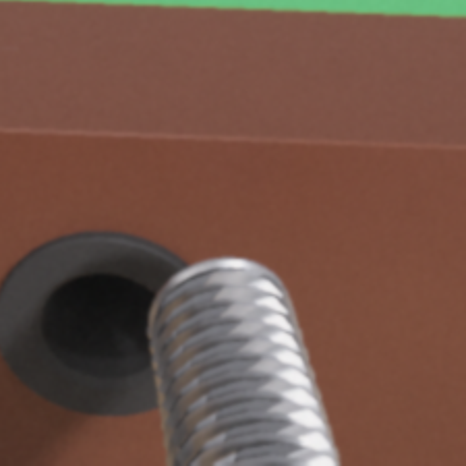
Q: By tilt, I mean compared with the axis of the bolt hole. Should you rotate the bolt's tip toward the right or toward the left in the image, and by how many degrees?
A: Toward the right, 12°
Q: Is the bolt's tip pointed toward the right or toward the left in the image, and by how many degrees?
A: Toward the left, 12°
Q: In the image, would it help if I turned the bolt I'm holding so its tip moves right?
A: Yes
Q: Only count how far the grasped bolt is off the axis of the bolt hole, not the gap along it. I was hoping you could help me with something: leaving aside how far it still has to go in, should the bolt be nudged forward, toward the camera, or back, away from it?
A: back
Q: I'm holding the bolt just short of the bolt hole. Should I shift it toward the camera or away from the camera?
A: I should shift it away from the camera.
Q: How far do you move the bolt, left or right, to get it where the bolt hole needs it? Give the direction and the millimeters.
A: 16.2 mm left
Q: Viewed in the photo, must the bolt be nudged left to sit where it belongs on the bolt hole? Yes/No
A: Yes
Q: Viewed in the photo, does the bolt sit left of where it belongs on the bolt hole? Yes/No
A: No
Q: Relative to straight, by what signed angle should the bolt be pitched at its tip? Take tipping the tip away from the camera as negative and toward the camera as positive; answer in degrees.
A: -2°
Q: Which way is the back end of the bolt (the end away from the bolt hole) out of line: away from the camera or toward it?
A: Away from the camera
